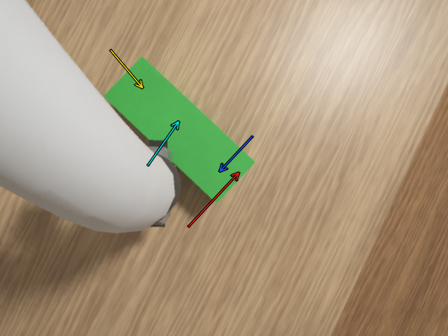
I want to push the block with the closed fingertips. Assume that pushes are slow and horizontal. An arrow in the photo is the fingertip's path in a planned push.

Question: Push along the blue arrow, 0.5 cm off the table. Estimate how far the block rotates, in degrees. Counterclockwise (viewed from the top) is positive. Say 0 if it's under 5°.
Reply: -28
